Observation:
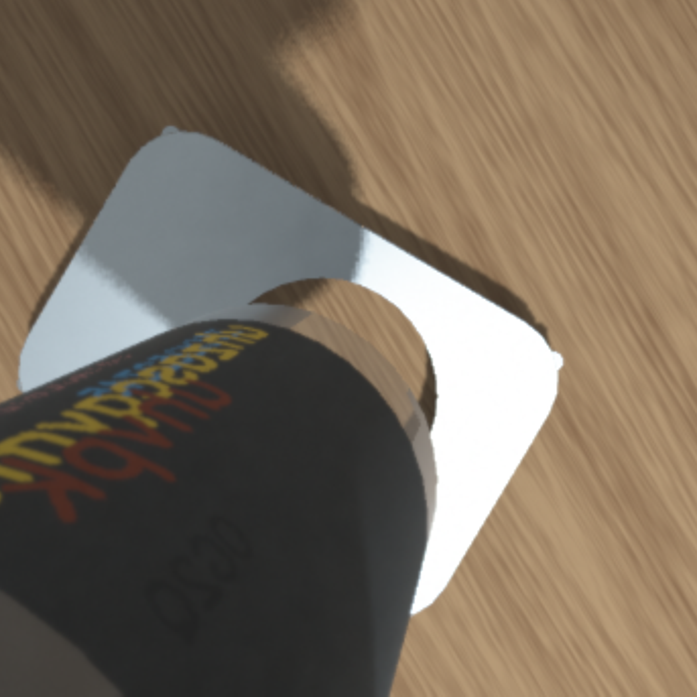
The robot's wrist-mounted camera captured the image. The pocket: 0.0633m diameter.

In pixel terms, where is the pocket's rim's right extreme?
(438, 395)
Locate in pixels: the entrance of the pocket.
(321, 394)
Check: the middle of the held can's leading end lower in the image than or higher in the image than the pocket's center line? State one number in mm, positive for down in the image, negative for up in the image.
-7.6
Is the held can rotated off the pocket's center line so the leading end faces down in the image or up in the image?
Up
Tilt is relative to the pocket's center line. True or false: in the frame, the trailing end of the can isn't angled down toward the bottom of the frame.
False
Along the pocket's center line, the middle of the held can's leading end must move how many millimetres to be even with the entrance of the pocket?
Can't tell exactly from nearly end-on: roughly 71 to 94 mm. A look from the side would settle it.
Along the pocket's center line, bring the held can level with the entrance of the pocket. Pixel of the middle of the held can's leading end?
(322, 366)
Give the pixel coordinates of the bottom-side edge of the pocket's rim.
(321, 510)
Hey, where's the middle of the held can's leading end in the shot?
(271, 469)
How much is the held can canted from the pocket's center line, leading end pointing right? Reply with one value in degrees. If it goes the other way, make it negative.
9
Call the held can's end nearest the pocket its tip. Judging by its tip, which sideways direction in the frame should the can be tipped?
Left
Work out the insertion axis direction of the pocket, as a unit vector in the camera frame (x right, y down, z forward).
[0.03, -0.01, 1.00]
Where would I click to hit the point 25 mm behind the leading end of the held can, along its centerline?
(213, 537)
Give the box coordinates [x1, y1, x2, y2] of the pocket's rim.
[206, 278, 437, 510]
